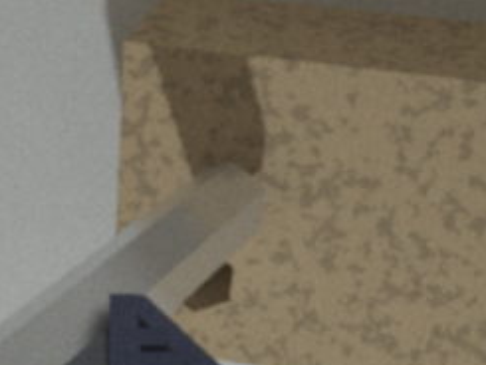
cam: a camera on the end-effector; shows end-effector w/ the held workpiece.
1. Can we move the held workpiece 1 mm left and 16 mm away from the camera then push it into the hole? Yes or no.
No. Swing the held workpiece's tail end 17° right and 5° toward the camera, pivoting on its leading end. Roll it 2° clockwise, as seen from its tail end. Then make that move, and push it straight in.
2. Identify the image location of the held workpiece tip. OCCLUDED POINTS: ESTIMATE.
[230, 199]
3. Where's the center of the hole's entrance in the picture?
[197, 278]
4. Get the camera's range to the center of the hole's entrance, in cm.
15.1 cm
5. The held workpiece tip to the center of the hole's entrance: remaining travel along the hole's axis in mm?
3 mm
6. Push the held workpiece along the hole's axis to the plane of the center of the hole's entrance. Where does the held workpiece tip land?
[233, 191]
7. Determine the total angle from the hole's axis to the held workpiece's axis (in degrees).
18°
